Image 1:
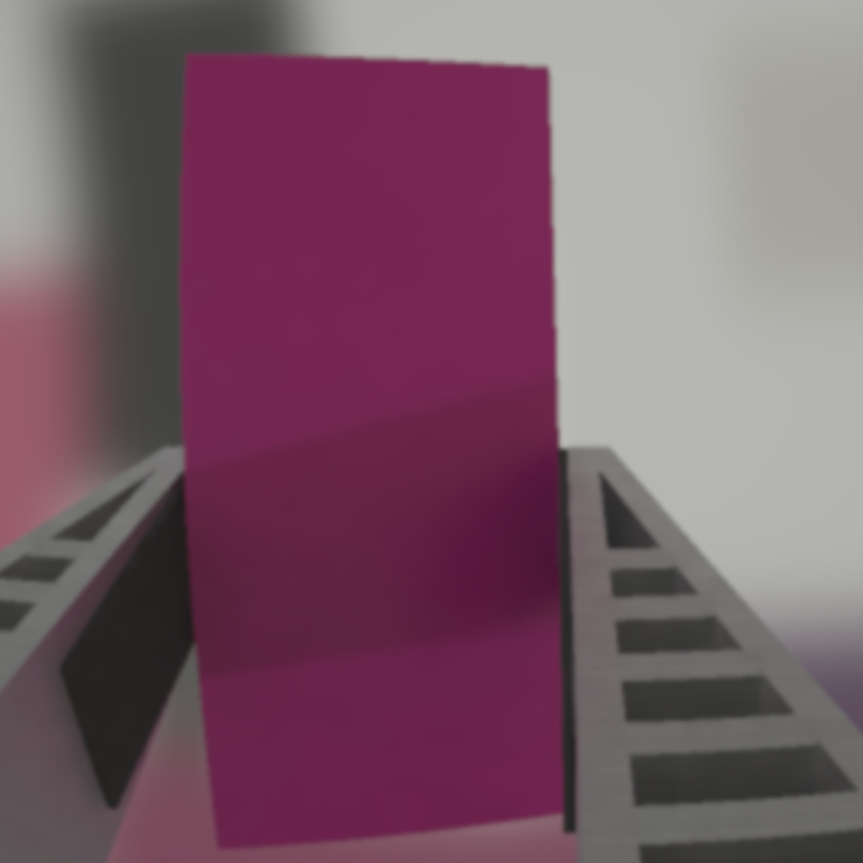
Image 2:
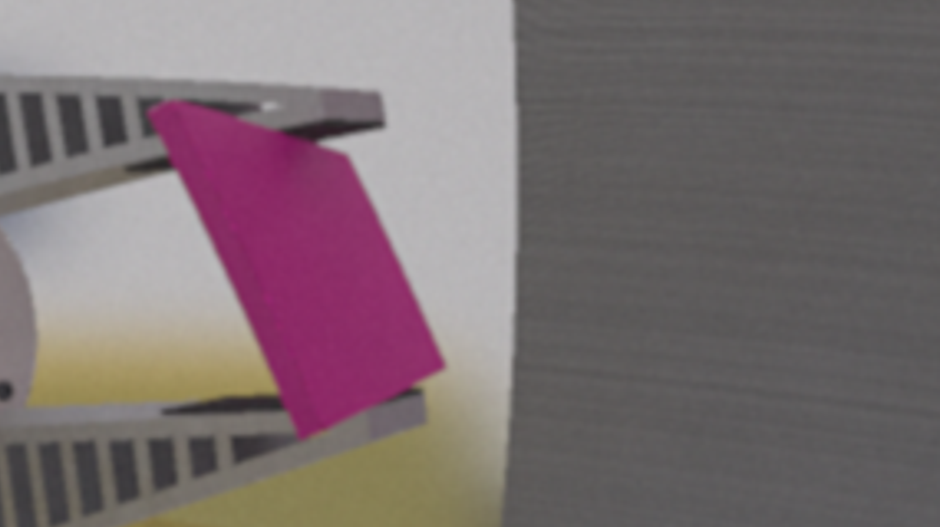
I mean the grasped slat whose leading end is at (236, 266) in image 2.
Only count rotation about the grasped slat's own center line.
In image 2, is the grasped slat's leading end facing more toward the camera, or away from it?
Toward

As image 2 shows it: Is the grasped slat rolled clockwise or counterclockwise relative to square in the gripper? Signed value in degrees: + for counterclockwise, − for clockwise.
+18

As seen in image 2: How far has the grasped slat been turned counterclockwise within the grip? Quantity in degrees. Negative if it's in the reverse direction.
+18

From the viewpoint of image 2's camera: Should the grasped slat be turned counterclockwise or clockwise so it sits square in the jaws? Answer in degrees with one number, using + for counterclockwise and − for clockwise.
-18
